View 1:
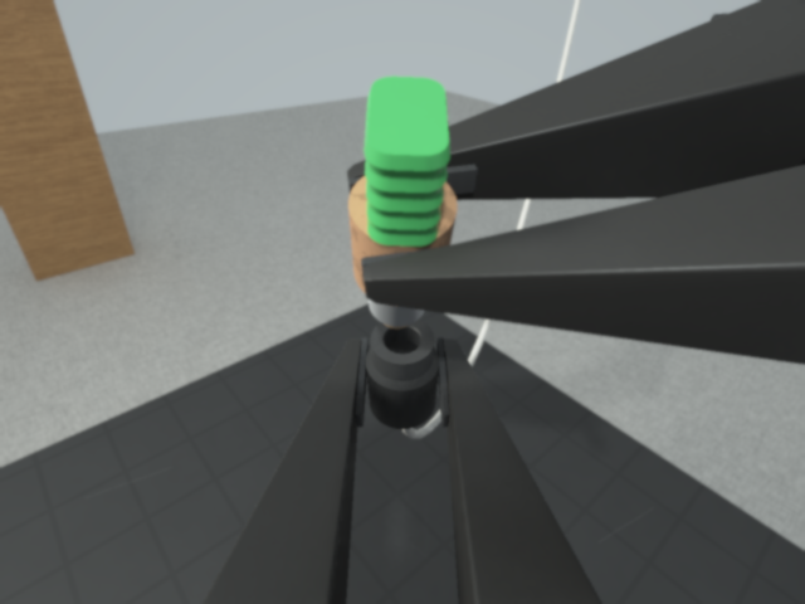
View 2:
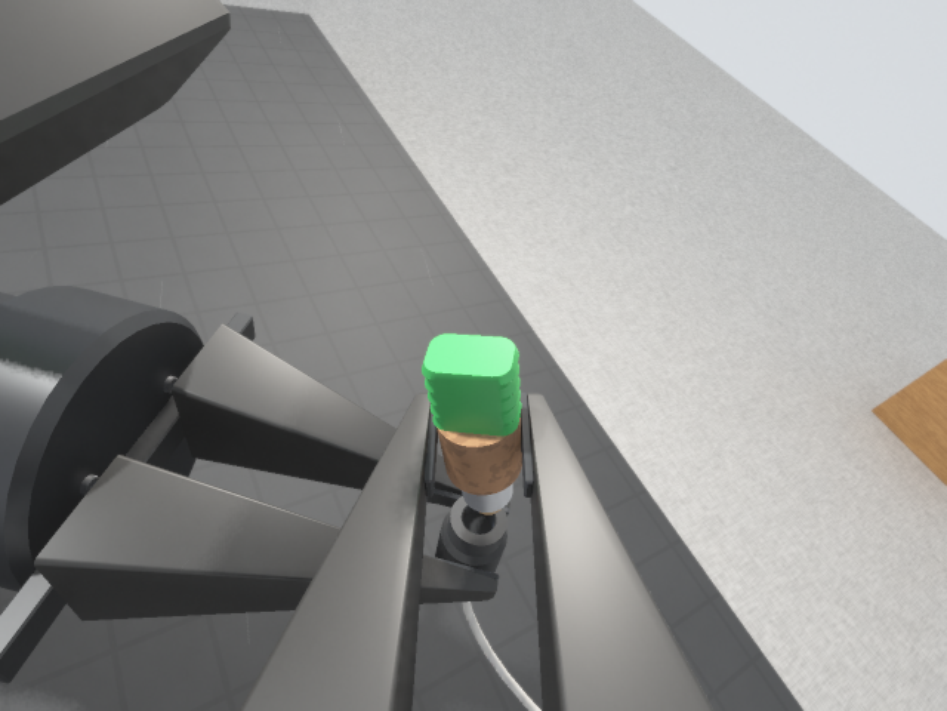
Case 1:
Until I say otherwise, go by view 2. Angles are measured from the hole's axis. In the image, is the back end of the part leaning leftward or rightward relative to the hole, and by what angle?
Leftward, 13°

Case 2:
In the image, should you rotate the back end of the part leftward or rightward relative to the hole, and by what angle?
Rightward, 13°

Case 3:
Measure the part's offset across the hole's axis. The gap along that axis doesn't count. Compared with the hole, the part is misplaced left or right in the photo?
Right

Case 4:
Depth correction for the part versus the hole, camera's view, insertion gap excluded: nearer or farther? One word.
nearer
